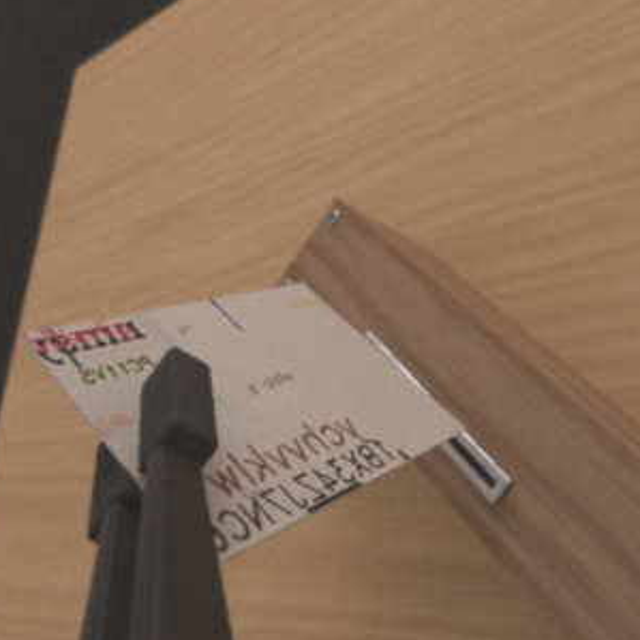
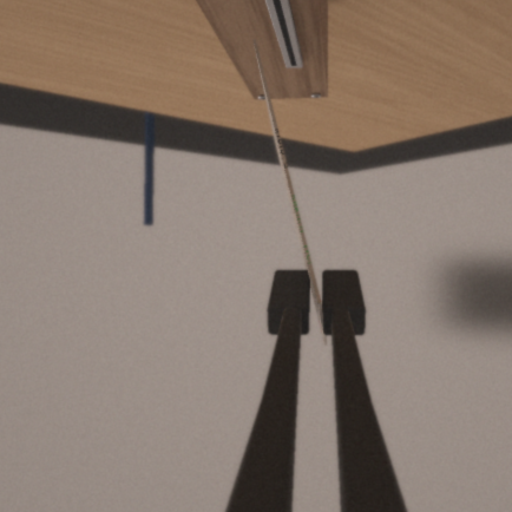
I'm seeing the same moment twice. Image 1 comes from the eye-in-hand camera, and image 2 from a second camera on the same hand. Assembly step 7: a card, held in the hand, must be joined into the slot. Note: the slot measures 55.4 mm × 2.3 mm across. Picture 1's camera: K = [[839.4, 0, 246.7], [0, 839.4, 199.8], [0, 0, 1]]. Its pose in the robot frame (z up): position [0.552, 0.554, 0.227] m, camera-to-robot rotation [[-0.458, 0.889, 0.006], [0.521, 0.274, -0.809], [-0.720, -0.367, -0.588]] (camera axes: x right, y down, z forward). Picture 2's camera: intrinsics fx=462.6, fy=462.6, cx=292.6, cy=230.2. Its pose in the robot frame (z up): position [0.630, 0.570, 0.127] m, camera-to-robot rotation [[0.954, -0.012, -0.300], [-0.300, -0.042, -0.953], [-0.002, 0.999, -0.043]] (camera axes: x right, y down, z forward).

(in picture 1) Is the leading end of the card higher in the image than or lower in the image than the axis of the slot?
Higher

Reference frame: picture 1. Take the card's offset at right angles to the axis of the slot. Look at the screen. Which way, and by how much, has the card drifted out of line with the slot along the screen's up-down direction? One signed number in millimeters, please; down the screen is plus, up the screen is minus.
-8.9 mm

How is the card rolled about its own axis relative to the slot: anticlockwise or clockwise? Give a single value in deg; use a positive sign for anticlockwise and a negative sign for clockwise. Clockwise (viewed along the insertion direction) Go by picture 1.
-3.4

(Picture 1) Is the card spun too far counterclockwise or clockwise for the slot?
Clockwise

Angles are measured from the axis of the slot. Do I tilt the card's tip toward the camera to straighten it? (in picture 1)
Yes.

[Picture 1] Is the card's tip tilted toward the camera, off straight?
No.

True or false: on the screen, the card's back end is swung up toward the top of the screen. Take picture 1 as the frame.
False

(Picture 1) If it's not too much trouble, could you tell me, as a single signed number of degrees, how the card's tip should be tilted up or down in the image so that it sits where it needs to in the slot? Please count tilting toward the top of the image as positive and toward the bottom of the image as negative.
-21.3°

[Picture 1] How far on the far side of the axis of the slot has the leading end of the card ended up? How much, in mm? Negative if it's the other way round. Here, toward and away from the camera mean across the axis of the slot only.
2.0

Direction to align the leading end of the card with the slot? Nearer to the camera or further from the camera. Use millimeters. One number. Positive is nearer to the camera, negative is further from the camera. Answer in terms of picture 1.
2.0

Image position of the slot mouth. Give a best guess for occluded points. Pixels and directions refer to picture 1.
(422, 407)

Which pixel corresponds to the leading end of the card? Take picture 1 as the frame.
(378, 351)

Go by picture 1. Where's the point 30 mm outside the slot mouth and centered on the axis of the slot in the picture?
(345, 379)

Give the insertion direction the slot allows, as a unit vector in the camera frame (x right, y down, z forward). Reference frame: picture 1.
[0.72, 0.37, 0.59]

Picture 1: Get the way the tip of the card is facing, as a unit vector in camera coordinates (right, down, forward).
[0.64, -0.03, 0.77]

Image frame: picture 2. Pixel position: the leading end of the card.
(266, 97)

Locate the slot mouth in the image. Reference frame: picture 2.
(285, 34)

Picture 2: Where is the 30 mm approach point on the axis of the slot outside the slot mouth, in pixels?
(285, 119)

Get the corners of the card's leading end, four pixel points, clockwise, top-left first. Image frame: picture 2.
(253, 42), (256, 42), (276, 138), (274, 139)

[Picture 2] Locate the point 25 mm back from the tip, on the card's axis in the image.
(280, 153)

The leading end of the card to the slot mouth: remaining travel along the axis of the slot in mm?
20.4 mm

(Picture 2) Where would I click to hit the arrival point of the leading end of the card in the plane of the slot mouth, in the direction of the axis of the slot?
(266, 42)

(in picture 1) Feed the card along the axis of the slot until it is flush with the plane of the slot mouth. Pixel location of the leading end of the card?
(428, 372)
